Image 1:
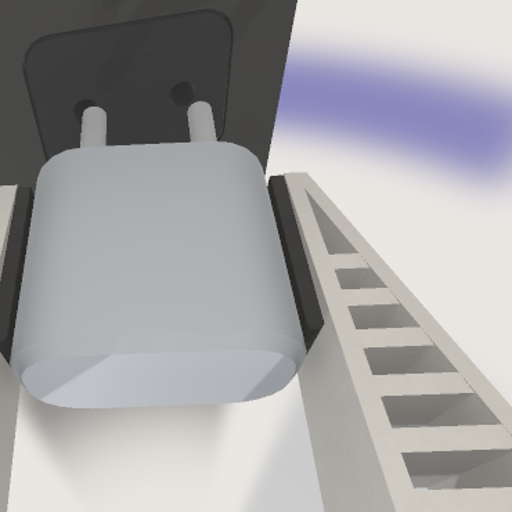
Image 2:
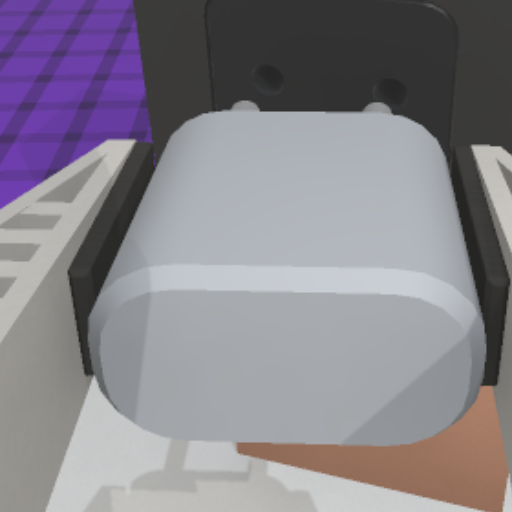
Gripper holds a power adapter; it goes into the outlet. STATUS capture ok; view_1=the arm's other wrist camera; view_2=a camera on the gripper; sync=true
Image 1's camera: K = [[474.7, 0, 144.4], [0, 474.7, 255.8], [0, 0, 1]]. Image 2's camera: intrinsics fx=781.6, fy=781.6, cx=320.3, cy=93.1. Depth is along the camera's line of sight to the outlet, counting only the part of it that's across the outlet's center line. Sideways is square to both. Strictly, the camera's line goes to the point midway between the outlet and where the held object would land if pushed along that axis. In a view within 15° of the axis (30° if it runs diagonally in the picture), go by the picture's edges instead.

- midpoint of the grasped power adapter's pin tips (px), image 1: [146, 112]
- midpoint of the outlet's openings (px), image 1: [134, 103]
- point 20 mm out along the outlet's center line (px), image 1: [163, 167]
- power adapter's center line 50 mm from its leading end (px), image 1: [158, 376]
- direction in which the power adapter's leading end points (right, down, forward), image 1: [-0.02, -0.81, 0.58]
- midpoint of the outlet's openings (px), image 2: [327, 87]
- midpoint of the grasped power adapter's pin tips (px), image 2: [311, 113]
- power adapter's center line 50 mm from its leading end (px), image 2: [285, 364]
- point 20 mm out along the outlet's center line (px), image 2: [288, 158]
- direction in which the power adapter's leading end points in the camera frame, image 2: [0.03, -0.41, 0.91]
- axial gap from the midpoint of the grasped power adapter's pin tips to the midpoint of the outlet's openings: 5.8 mm
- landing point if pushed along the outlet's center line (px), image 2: [321, 94]
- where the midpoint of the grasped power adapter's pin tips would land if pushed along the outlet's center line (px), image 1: [139, 95]
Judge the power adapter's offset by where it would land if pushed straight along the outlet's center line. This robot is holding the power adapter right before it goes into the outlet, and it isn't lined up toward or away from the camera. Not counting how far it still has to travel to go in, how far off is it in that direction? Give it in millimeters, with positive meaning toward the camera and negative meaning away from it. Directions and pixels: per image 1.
+1.0 mm
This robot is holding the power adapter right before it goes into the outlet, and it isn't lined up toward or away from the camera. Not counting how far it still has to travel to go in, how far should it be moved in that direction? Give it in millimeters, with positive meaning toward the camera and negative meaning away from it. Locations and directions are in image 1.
-1.0 mm
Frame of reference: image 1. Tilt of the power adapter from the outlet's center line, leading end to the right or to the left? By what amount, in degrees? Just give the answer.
right, 14 deg
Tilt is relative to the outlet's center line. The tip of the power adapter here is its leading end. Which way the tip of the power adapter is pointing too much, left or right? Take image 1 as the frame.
It points too much to the right.
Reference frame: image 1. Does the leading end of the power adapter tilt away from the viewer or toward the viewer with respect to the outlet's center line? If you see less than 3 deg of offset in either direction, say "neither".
neither
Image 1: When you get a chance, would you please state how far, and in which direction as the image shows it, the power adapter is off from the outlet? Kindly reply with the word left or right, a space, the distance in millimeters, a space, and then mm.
right 1.3 mm
